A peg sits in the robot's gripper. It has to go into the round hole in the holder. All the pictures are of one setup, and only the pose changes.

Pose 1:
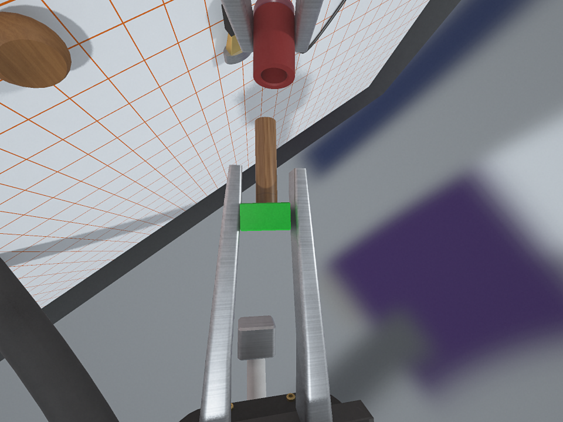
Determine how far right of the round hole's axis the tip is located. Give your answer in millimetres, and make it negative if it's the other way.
-3.8
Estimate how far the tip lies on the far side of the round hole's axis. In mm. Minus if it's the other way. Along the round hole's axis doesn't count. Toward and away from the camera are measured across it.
18.9
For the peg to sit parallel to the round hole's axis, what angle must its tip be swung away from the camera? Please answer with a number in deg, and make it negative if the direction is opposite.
-2.1
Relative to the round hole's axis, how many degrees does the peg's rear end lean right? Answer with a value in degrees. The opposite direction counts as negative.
1.1
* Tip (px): (265, 121)
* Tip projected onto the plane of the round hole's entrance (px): (265, 100)
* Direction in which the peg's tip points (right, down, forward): [-0.02, -1.00, 0.08]

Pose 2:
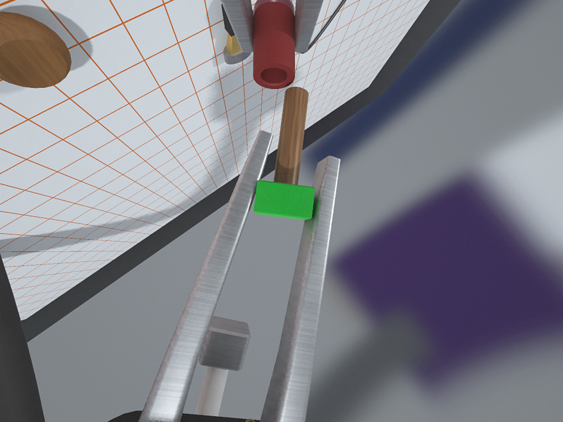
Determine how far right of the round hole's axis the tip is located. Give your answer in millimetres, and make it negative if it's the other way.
9.6
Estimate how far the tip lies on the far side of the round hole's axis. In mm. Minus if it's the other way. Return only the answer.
4.6
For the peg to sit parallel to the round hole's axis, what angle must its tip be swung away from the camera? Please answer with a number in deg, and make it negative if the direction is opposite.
-1.6
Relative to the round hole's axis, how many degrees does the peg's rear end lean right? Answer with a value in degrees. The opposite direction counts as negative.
-7.1
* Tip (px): (296, 94)
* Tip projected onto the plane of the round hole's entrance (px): (296, 83)
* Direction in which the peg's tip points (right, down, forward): [0.12, -0.99, 0.07]

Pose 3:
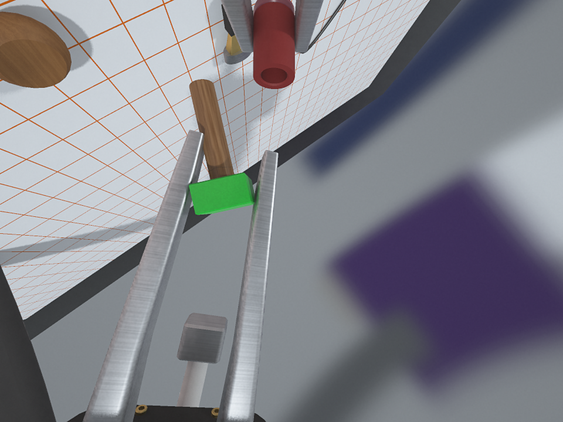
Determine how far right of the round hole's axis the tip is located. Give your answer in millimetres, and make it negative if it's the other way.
-29.5
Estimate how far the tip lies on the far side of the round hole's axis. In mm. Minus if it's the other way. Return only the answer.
8.6
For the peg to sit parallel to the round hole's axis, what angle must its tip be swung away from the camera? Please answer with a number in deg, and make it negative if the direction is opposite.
0.8
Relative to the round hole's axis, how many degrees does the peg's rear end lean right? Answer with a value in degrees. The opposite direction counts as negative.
13.0
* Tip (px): (201, 86)
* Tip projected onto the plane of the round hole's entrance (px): (201, 81)
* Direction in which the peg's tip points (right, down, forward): [-0.22, -0.98, -0.01]

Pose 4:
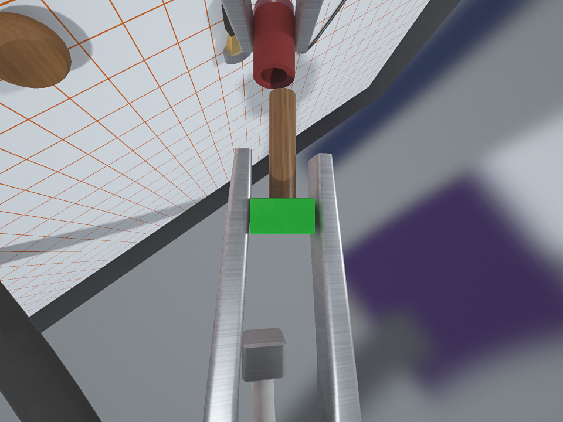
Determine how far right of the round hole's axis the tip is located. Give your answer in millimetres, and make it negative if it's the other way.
3.3
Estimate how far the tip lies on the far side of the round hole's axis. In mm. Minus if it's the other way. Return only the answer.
-4.9
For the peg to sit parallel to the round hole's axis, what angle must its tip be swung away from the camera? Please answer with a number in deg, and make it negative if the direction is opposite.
0.0
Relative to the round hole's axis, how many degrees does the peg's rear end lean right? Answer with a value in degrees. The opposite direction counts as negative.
0.0
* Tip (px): (282, 95)
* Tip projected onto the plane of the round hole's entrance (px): (282, 69)
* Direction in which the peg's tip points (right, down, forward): [0.00, -1.00, 0.04]

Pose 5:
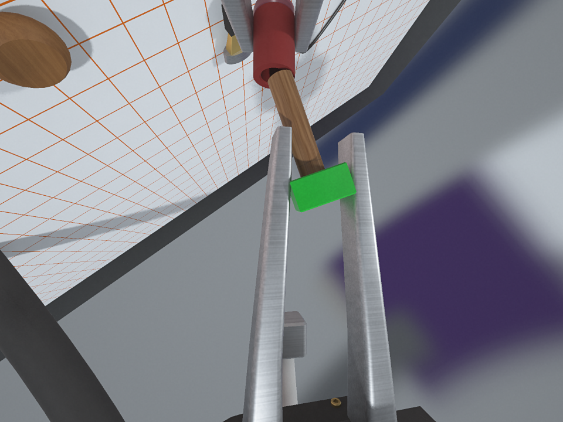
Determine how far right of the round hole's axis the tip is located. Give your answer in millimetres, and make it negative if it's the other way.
2.4
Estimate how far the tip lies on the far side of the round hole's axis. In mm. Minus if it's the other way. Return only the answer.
-2.4
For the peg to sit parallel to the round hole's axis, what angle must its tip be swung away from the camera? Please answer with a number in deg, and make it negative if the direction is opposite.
3.8
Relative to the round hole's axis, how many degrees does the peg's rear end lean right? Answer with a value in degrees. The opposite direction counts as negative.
19.4
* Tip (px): (279, 78)
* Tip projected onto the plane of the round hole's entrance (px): (279, 73)
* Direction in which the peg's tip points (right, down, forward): [-0.33, -0.94, -0.03]

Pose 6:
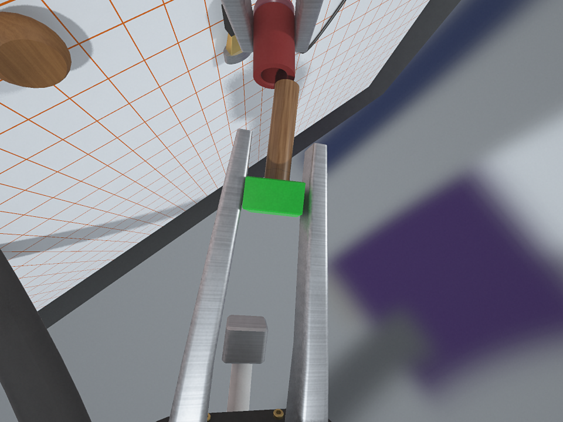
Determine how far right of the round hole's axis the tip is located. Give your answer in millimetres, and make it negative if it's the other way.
5.4
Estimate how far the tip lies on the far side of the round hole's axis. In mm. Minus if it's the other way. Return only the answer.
1.2
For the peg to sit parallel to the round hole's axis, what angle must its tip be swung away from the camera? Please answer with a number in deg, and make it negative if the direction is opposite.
-1.0
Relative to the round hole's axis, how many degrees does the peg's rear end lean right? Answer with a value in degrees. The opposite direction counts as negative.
-6.2
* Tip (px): (287, 86)
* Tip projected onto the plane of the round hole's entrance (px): (287, 79)
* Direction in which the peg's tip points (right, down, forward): [0.11, -0.99, 0.06]

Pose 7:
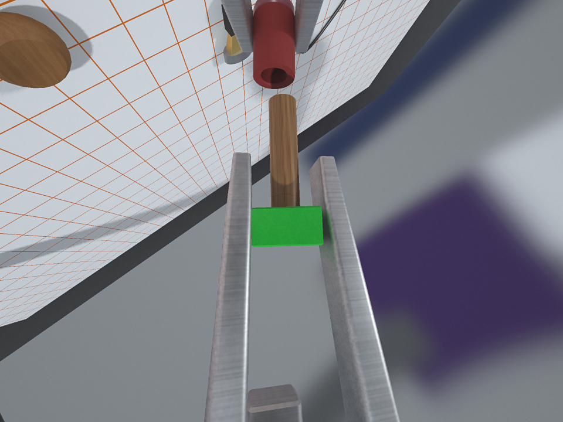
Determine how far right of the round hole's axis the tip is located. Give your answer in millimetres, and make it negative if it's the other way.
3.3
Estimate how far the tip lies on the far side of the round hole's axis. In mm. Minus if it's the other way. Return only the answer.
-7.9
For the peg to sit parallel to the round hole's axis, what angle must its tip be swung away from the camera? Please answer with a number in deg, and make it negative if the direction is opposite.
-4.6
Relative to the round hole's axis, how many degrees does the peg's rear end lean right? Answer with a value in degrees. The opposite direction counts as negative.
1.6
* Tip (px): (282, 102)
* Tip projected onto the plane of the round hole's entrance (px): (282, 64)
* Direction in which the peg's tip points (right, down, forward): [-0.03, -0.99, 0.12]

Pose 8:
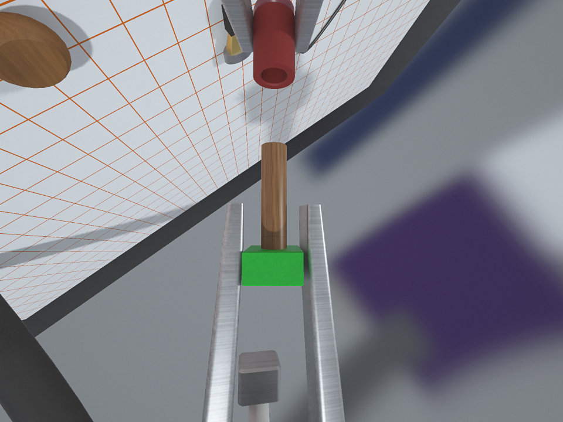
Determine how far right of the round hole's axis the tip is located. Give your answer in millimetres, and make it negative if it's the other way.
0.0
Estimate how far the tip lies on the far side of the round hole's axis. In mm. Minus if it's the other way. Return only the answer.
0.0
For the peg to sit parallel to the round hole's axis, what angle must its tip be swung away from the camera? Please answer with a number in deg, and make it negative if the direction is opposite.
0.0
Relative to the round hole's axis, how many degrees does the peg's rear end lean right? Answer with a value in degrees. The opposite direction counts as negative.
0.0
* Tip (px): (273, 146)
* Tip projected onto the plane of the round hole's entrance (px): (274, 77)
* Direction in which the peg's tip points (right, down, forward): [0.00, -1.00, 0.04]
